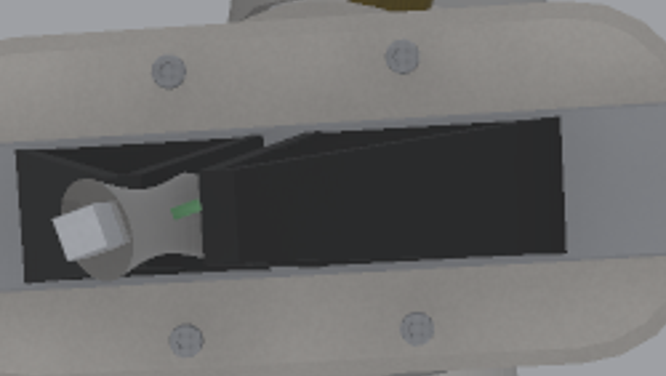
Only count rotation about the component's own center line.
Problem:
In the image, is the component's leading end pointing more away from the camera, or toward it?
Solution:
toward
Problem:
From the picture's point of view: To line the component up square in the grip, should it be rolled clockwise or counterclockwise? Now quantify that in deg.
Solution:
clockwise, 17 degrees
